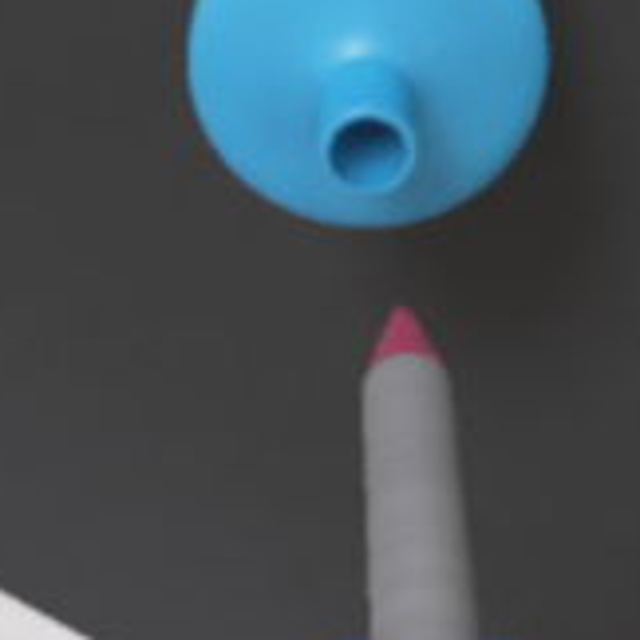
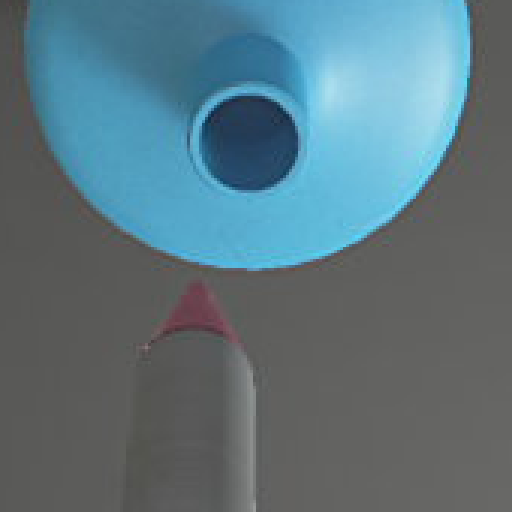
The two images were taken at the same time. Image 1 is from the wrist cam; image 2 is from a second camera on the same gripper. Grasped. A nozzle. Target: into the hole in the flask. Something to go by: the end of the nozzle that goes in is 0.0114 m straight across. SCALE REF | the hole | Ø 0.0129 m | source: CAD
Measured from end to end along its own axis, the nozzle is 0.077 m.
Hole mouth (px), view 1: [368, 154]
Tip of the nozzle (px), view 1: [401, 314]
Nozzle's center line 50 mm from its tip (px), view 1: [419, 553]
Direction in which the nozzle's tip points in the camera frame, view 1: [-0.02, -0.69, 0.72]
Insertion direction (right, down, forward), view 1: [0.01, -0.71, 0.70]
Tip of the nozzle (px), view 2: [197, 290]
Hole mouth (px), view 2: [249, 144]
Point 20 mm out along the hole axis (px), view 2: [249, 212]
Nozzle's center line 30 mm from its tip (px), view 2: [190, 452]
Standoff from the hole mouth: 38.9 mm
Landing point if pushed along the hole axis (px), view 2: [203, 146]
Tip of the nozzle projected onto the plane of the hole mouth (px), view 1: [396, 172]
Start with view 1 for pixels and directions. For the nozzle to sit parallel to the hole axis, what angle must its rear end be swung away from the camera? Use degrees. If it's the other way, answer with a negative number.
1.7
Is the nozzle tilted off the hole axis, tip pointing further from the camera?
Yes
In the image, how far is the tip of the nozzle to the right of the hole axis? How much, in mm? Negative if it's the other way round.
4.6
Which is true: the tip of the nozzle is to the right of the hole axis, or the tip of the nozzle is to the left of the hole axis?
Right
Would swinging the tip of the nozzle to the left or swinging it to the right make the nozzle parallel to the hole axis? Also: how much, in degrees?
Right, 1.3 deg
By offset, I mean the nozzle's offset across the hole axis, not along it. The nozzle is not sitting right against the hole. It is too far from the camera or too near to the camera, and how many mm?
Too far from the camera, by 3.4 mm.
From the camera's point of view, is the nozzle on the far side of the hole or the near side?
The far side
